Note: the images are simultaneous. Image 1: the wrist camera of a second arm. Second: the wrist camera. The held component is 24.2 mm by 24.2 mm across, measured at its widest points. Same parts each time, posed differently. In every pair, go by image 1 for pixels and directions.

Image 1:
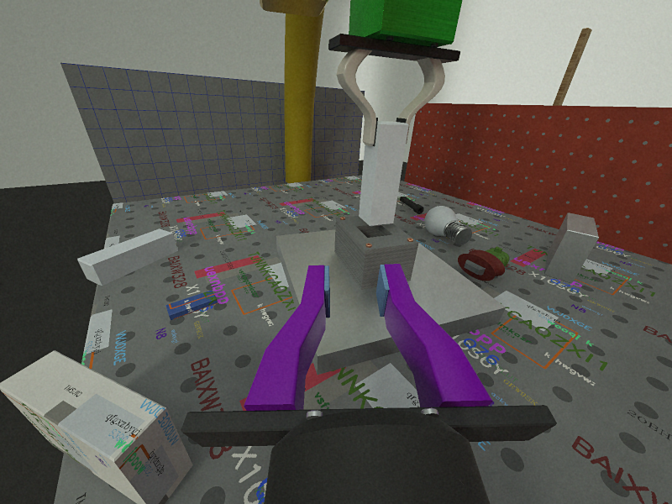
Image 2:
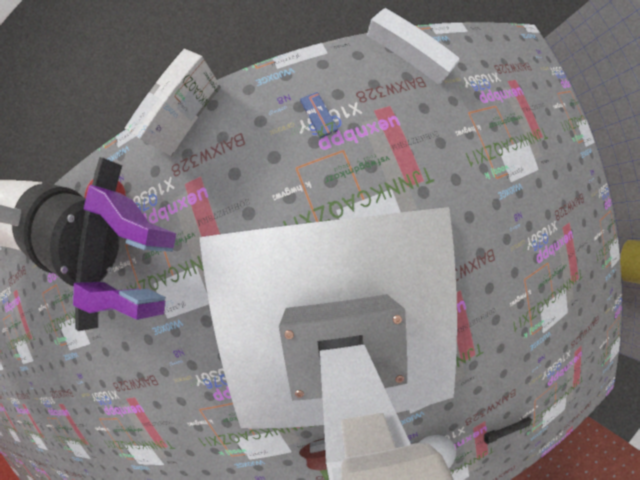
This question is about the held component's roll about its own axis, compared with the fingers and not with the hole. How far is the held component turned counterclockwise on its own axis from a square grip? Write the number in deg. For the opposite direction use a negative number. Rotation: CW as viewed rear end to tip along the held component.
-1
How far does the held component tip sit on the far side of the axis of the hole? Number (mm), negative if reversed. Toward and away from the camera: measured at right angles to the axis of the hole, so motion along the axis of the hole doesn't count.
0
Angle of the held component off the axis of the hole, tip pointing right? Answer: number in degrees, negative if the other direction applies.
0
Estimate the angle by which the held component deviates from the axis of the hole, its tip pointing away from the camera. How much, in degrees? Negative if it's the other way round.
0
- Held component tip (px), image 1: (375, 220)
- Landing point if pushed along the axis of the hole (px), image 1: (374, 230)

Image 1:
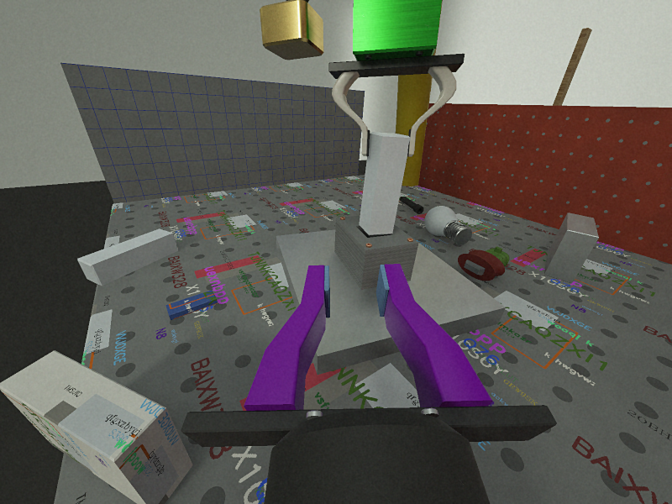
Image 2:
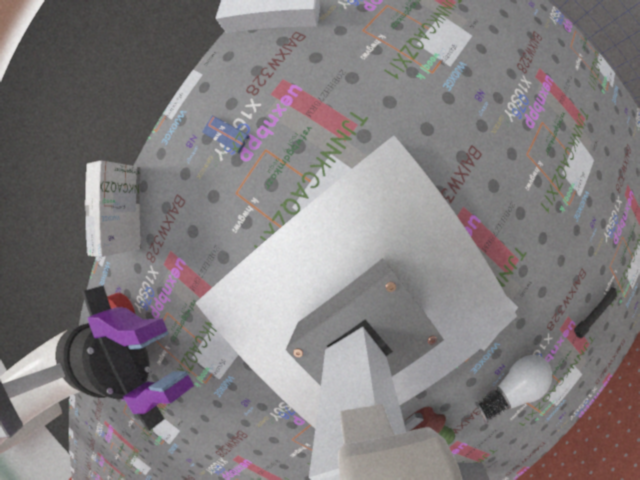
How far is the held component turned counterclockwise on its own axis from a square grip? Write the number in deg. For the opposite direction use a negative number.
28
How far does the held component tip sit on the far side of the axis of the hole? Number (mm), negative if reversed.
-2
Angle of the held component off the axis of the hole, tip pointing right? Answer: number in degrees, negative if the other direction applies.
-2
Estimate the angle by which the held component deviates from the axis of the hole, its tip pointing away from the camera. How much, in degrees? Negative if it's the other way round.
-1
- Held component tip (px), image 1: (375, 230)
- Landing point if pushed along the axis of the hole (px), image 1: (374, 231)

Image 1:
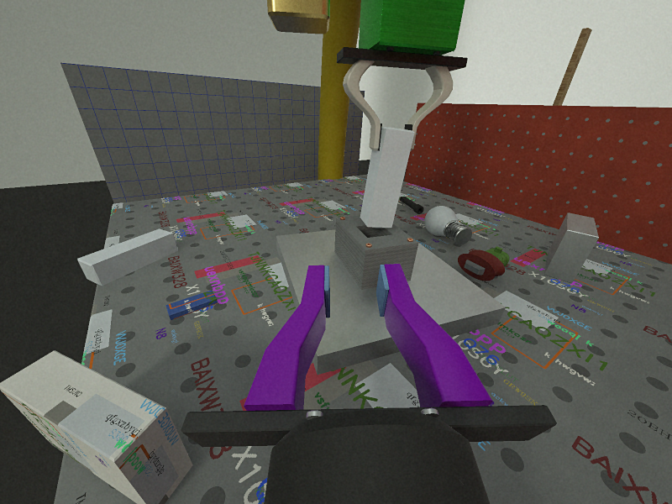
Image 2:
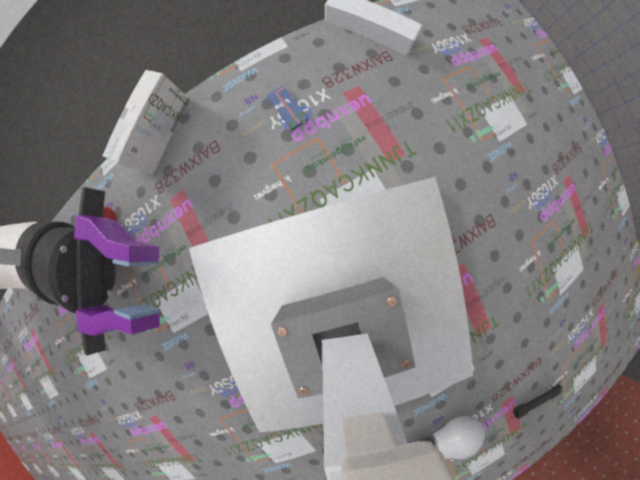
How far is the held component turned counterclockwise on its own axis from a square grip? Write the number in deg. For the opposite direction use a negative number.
0
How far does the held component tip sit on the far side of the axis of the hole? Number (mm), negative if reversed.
3
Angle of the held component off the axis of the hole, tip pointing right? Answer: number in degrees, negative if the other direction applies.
-4
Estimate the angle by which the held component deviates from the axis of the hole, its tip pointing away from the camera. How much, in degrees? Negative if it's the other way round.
-2
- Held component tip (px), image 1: (375, 223)
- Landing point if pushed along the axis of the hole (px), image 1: (374, 229)

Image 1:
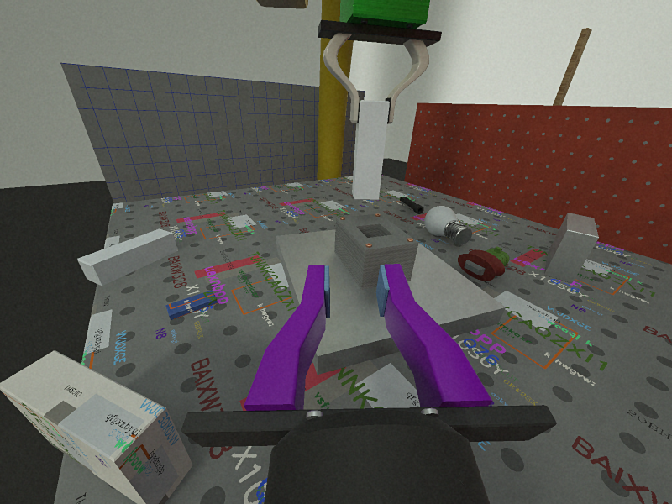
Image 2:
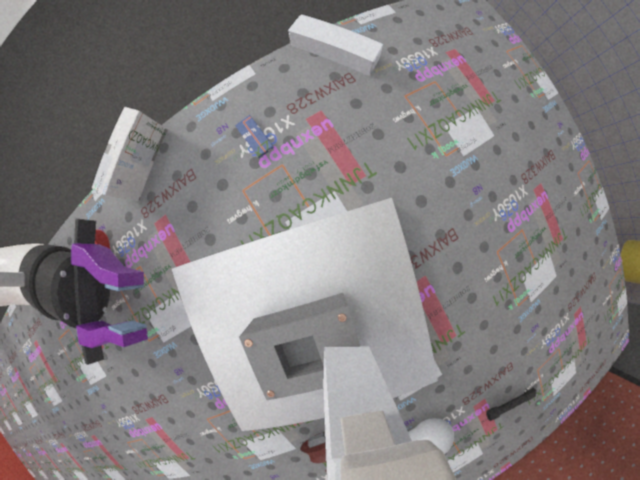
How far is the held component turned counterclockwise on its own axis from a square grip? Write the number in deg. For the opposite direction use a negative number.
-9
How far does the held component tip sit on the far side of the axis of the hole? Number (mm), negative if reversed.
26
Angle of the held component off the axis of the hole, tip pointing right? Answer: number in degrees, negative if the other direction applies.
1
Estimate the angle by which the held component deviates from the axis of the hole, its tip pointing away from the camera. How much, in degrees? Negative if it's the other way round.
-1
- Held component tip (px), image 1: (364, 196)
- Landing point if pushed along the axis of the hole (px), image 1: (362, 219)
